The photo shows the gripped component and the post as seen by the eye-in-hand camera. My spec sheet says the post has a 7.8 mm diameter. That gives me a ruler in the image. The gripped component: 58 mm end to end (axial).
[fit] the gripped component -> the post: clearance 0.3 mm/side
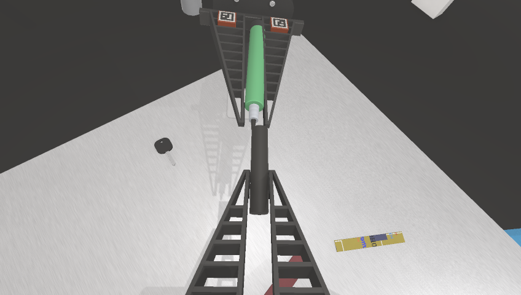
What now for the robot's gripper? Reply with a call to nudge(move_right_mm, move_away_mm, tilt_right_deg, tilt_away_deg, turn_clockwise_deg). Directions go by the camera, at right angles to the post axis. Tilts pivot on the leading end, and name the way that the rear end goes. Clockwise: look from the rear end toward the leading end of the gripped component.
nudge(-4.7, 3.7, -1, -7, 0)
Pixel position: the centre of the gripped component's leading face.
(259, 128)
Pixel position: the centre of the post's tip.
(253, 129)
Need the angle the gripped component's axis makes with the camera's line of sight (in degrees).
61
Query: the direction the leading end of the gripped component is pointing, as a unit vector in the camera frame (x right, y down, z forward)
[0.01, -0.91, 0.41]
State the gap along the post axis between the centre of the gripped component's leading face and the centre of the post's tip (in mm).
1.5
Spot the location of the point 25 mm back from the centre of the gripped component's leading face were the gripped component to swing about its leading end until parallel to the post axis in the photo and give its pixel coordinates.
(258, 160)
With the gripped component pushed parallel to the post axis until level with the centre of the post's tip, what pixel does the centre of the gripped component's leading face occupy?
(259, 127)
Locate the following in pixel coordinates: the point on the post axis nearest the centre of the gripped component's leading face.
(252, 131)
